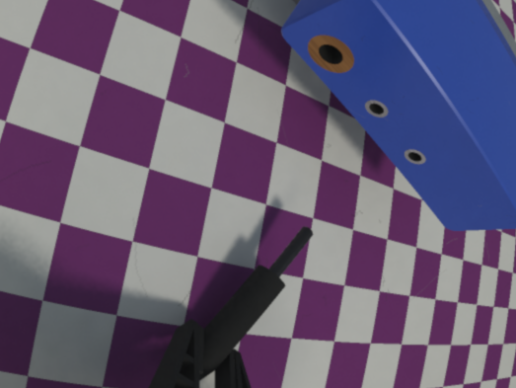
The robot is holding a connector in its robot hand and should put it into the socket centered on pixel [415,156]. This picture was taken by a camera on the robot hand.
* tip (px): x=308, y=229
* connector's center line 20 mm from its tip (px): x=267, y=281
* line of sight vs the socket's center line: 55°
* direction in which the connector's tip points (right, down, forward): [0.65, -0.68, 0.34]
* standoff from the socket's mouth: 27 mm
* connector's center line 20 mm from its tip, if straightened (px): x=278, y=287
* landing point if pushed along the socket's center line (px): x=343, y=159
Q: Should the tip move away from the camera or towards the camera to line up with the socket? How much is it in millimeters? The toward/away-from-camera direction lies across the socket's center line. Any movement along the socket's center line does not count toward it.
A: 18 mm towards
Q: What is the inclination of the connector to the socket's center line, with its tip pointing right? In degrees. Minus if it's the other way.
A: 10
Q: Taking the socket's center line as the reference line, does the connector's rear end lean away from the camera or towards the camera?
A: away
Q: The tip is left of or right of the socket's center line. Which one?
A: left
